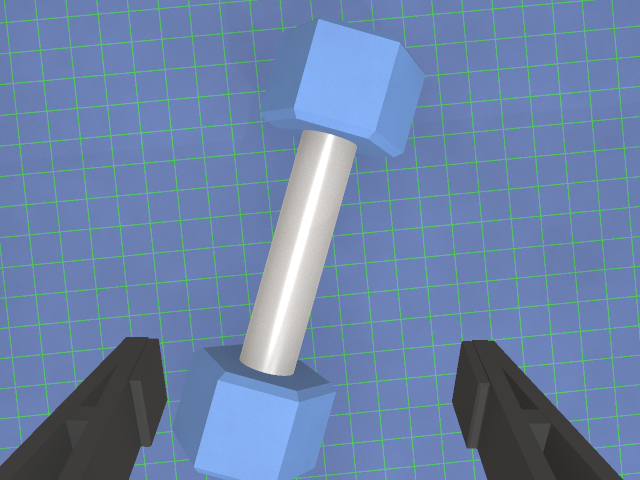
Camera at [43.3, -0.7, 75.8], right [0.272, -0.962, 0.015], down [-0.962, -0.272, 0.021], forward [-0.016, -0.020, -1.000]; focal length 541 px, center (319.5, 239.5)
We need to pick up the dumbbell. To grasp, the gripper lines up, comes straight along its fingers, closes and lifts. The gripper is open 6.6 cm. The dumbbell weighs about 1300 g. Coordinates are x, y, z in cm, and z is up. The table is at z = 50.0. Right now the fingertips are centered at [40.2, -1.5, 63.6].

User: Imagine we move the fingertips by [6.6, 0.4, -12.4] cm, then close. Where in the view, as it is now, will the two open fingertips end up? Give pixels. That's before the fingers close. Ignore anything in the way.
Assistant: [269, 155] and [415, 157]

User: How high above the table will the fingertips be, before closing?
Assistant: 1.2 cm

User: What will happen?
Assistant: It swings in the fingers, since they grip too far from its center of mass.
